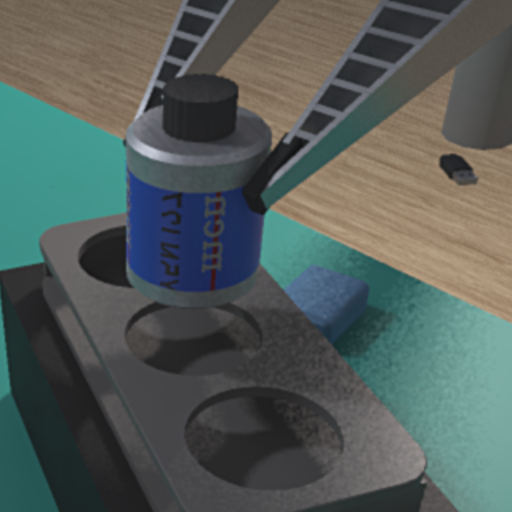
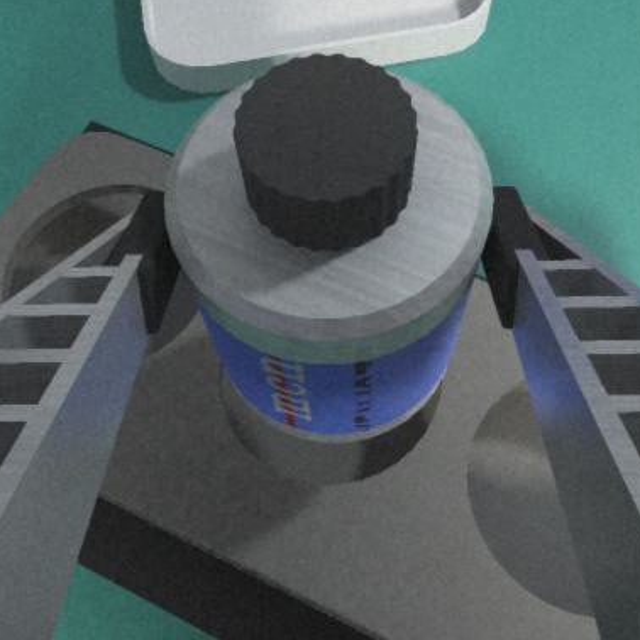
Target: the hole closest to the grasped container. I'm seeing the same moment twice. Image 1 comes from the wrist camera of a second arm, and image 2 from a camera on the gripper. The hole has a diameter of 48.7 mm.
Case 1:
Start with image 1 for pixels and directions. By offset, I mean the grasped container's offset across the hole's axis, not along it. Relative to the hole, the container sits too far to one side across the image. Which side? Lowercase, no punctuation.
left

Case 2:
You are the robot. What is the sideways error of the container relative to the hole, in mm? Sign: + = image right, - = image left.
-1.3 mm

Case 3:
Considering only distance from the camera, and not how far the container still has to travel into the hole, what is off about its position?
It is too far from the camera
